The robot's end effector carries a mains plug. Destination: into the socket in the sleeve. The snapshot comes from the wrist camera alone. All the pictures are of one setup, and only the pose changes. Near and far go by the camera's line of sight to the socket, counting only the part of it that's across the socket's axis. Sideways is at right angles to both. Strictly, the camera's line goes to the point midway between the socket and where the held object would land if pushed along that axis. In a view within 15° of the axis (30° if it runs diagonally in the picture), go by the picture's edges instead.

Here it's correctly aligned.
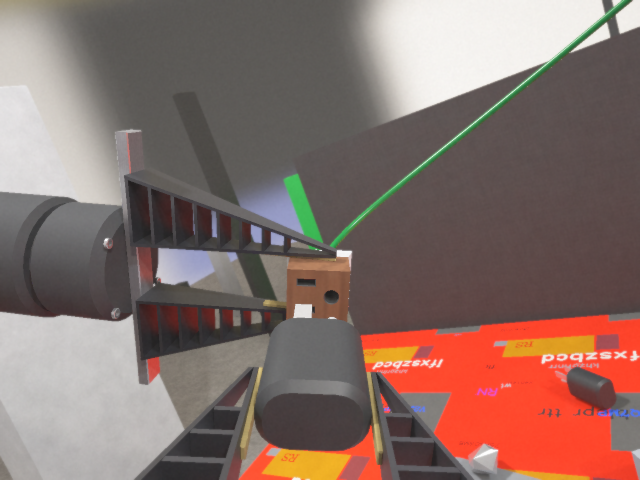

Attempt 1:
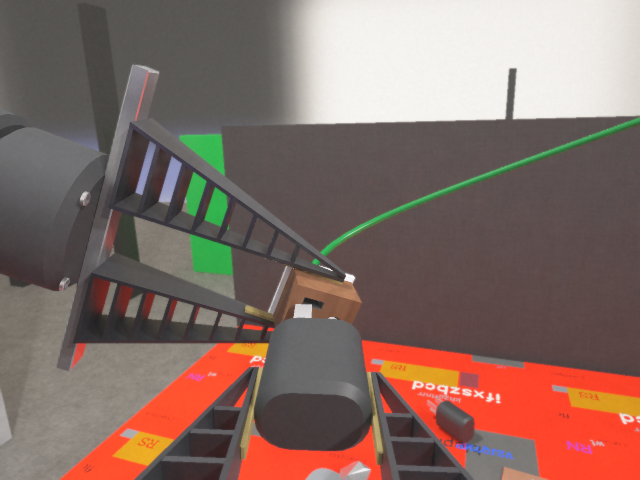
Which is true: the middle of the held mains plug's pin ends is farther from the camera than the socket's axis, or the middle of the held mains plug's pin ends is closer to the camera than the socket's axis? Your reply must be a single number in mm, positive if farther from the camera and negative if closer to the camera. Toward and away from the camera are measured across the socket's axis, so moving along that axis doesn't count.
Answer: -2
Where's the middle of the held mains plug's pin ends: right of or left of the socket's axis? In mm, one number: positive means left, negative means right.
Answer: 1

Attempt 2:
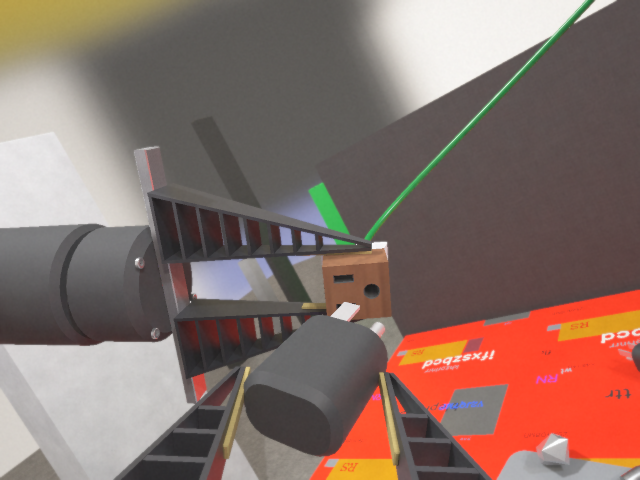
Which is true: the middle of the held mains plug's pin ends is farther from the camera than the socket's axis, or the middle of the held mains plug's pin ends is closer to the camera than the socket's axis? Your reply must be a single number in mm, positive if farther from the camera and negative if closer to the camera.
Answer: 5
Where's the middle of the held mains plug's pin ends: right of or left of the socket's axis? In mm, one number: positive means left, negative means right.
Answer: -2

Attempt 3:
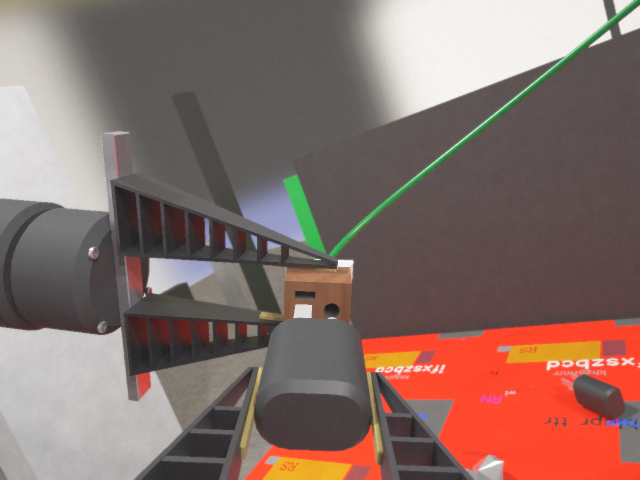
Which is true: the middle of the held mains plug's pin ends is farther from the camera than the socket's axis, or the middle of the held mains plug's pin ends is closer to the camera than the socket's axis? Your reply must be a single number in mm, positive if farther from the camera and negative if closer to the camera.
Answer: 0
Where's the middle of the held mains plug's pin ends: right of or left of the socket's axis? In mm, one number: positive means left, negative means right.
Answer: 0

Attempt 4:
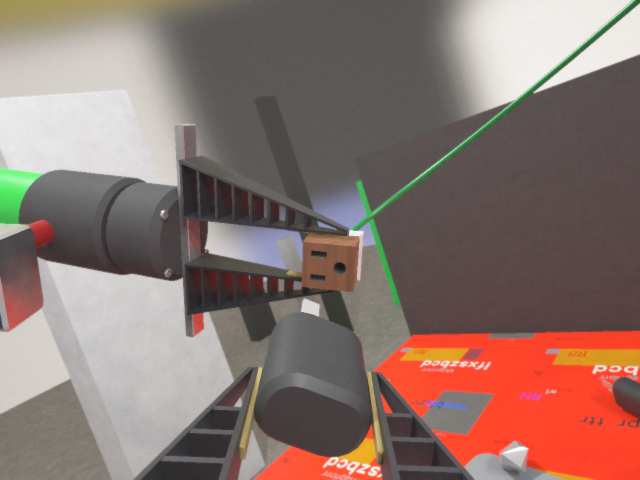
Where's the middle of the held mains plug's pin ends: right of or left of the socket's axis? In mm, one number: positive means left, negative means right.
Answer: -5

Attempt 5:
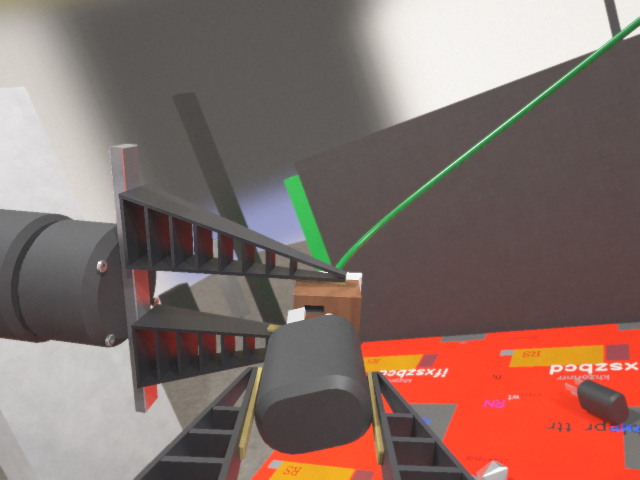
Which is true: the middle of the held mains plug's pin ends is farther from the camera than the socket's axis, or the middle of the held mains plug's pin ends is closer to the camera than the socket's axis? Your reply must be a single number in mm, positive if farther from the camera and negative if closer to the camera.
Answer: -5
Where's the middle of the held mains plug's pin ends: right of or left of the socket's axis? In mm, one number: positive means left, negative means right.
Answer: 5
